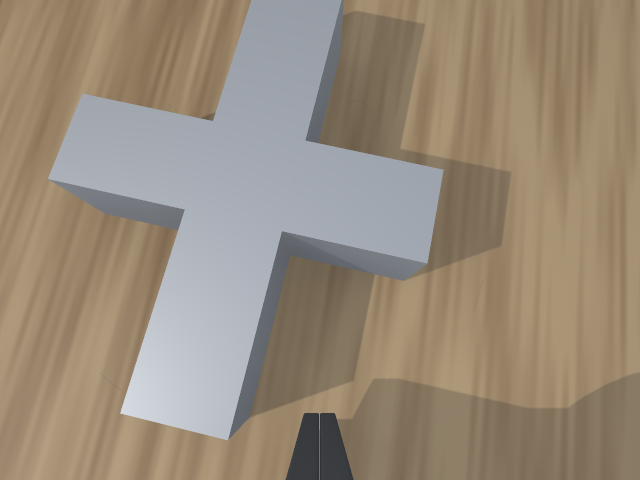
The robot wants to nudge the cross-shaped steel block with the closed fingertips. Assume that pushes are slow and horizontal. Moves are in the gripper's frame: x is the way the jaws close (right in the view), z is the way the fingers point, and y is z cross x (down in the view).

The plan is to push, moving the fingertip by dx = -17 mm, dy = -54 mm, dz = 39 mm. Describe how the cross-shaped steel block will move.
It slides along with almost no turn.

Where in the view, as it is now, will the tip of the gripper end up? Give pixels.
(264, 199)

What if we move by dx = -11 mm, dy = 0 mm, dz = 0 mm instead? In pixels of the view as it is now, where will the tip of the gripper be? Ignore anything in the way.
(279, 435)
